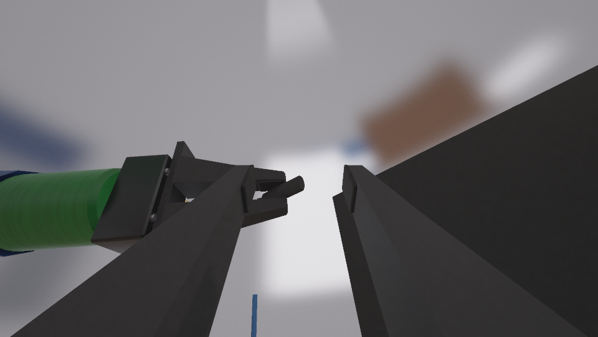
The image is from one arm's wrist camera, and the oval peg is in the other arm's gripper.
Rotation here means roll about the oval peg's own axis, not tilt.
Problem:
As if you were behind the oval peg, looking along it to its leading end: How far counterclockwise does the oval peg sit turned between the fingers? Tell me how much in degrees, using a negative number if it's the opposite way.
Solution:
0
